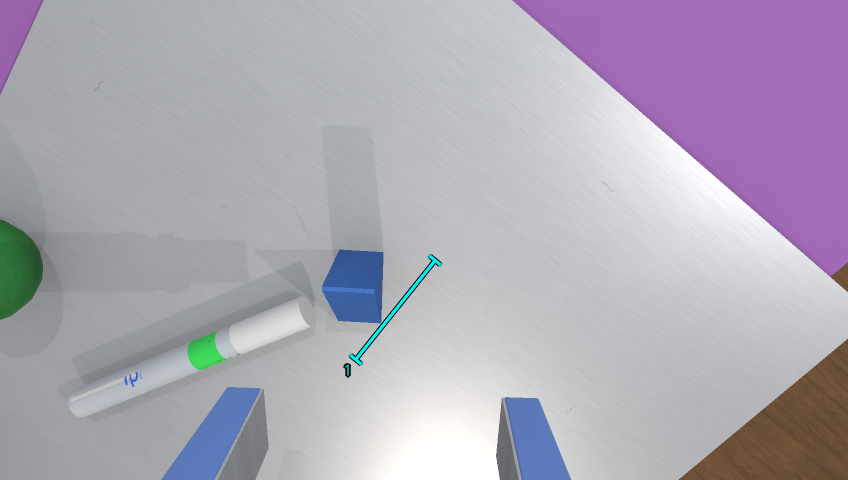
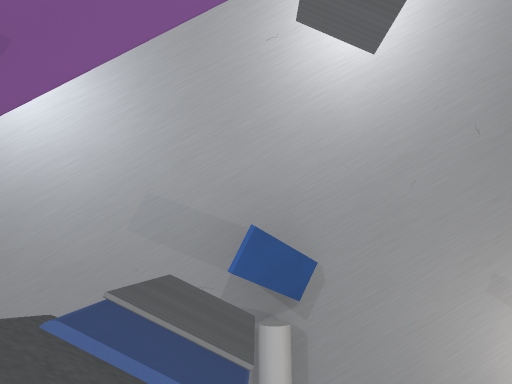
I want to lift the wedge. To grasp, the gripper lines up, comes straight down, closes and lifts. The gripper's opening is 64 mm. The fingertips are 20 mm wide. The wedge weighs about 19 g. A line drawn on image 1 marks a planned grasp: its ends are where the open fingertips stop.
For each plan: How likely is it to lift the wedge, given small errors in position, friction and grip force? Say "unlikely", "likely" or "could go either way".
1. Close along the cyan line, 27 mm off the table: unlikely
